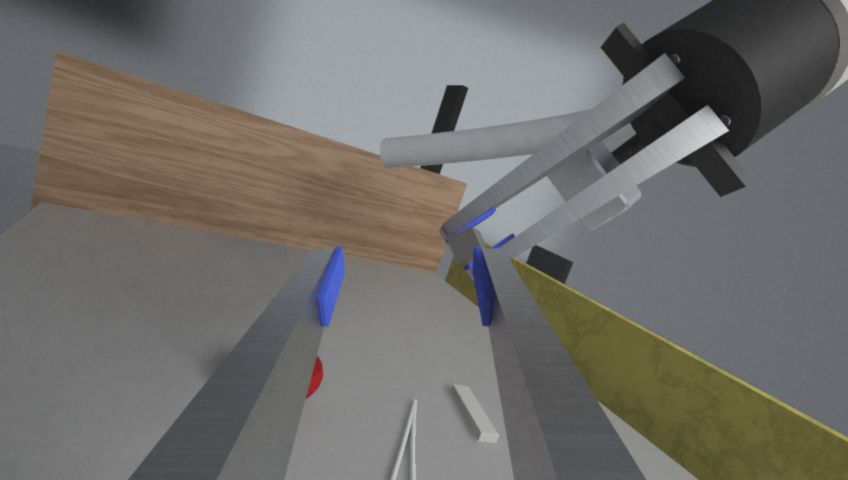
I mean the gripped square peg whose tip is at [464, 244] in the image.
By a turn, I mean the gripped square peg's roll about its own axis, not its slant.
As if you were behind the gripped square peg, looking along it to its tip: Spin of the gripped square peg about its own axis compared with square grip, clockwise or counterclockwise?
Counterclockwise

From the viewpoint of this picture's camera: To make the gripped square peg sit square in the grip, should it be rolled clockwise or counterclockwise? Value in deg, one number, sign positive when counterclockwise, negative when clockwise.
10
